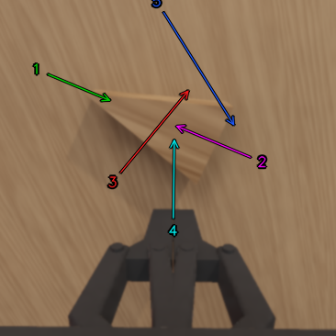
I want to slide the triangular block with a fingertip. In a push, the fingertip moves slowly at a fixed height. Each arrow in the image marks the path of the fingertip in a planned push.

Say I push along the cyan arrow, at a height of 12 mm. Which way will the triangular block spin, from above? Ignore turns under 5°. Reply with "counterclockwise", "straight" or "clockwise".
counterclockwise
